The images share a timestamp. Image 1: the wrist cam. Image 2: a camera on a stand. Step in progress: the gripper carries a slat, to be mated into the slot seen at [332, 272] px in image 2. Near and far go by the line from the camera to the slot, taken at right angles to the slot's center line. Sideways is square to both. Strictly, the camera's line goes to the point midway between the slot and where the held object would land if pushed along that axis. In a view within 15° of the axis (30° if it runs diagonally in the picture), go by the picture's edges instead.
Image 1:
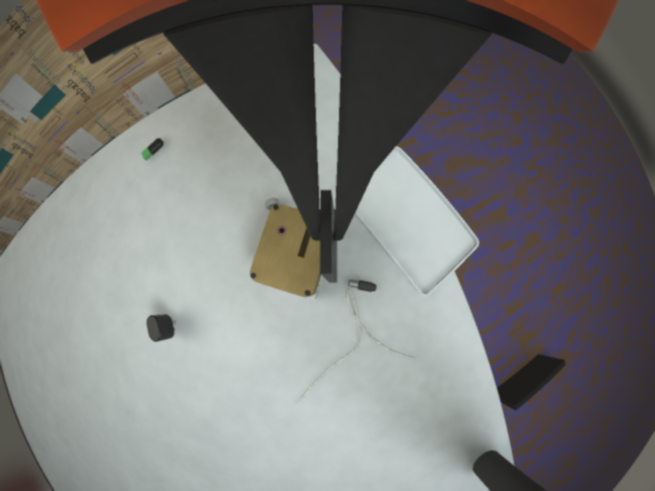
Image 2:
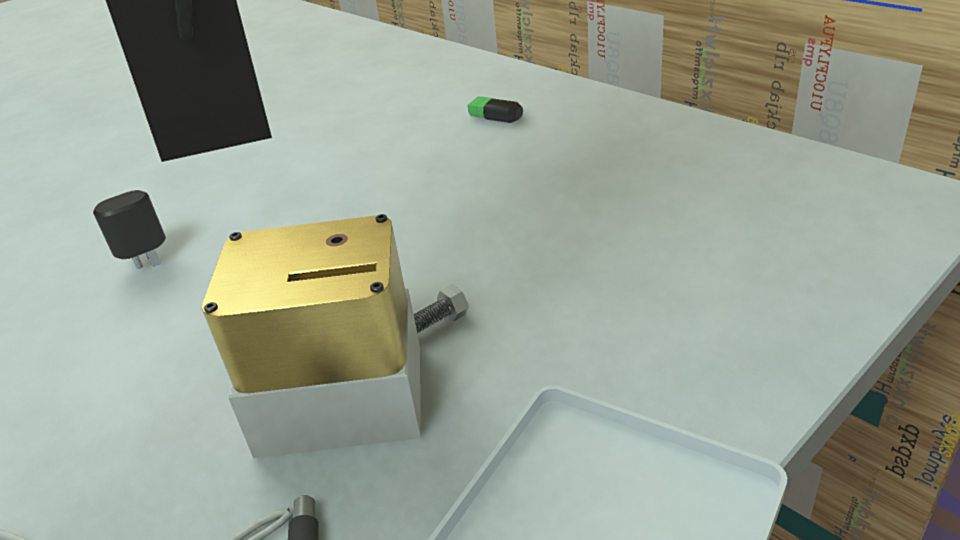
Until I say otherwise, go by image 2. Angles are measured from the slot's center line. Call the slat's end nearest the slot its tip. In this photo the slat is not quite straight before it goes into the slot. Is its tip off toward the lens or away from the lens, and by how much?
Toward the lens, 4.0°

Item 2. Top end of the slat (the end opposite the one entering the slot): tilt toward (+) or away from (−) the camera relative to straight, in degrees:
-4.0°

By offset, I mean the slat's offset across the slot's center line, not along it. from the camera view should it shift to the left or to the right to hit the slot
to the right

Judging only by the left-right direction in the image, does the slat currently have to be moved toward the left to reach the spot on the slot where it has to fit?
No

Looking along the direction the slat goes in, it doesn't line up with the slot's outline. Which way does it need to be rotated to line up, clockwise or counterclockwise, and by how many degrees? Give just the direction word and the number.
clockwise 16.3

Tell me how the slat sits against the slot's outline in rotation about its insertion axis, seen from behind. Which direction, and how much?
Counterclockwise, 16.3 degrees

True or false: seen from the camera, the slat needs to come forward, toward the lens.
False
